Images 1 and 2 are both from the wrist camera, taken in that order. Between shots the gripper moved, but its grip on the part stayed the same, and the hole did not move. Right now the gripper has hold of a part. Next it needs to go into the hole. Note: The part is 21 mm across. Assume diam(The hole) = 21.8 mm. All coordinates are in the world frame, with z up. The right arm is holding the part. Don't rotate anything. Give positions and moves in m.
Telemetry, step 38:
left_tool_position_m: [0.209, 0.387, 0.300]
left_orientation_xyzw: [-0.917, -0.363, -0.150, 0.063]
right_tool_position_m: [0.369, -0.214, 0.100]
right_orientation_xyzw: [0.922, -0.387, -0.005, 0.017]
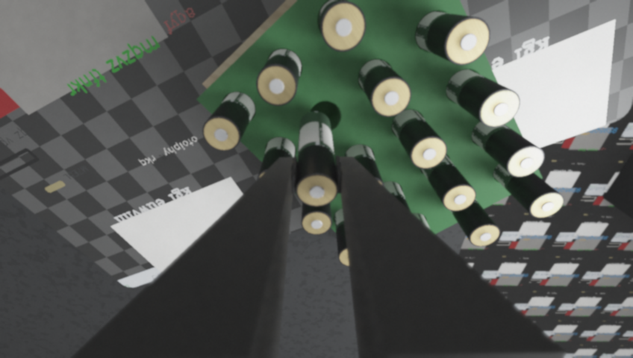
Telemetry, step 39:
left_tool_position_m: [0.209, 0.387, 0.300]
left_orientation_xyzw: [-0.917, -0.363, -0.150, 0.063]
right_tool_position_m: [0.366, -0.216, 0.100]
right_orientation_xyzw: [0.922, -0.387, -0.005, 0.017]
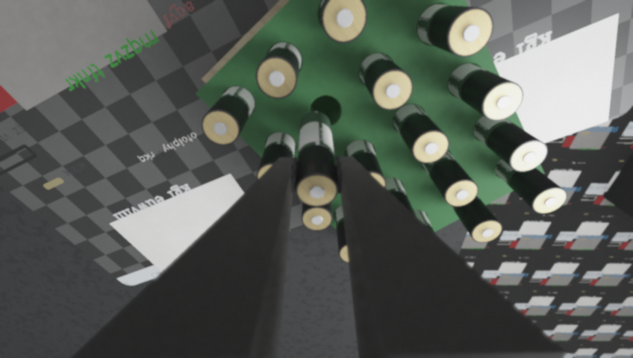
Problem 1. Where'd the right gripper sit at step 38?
[0.369, -0.214, 0.100]
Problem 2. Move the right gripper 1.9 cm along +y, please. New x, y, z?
[0.366, -0.197, 0.100]
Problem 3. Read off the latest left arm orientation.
[-0.917, -0.363, -0.150, 0.063]
